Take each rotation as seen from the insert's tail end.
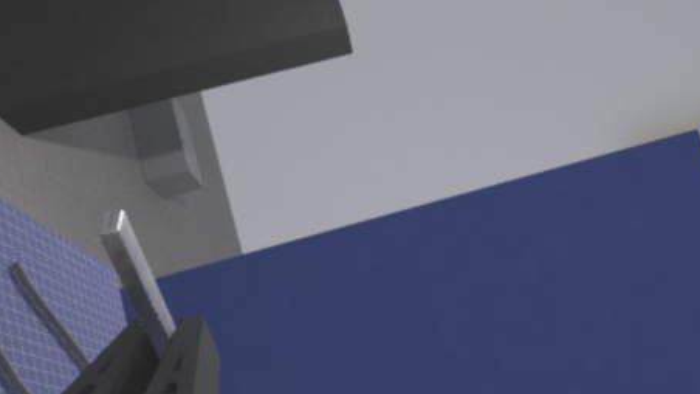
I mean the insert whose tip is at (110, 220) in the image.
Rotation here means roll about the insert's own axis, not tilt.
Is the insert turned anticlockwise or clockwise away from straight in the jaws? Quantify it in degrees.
14 degrees clockwise
